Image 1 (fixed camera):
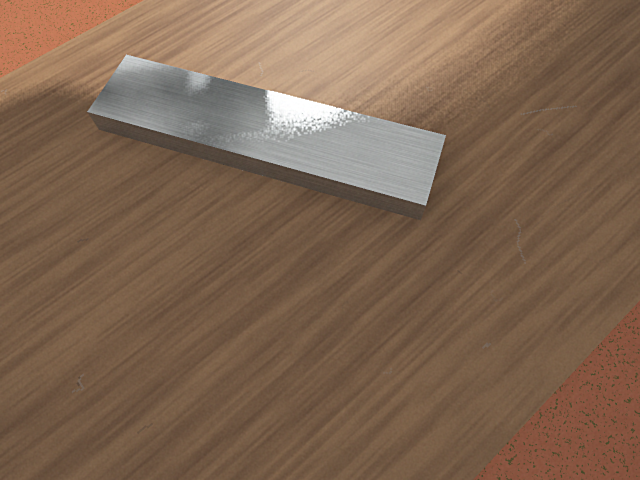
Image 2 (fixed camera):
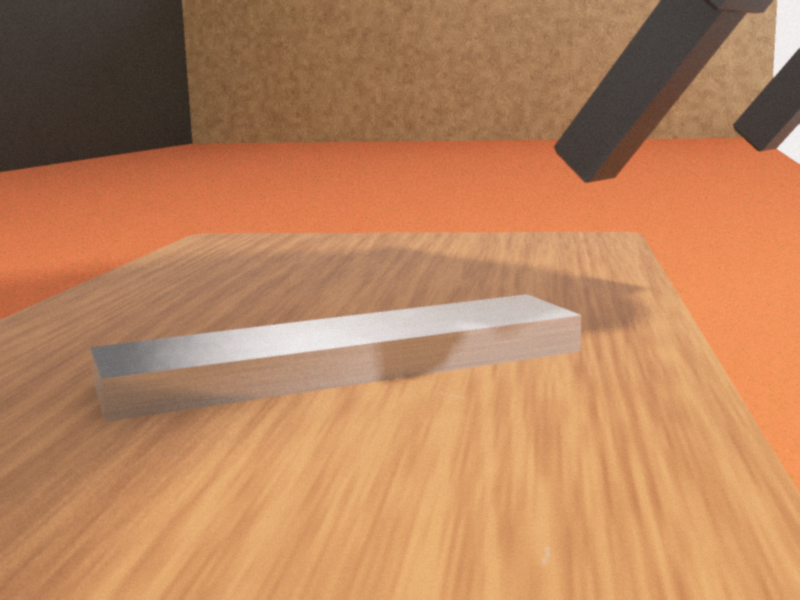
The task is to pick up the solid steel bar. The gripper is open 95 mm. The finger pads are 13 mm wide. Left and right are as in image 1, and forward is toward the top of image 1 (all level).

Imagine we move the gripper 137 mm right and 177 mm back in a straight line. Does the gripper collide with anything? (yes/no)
no
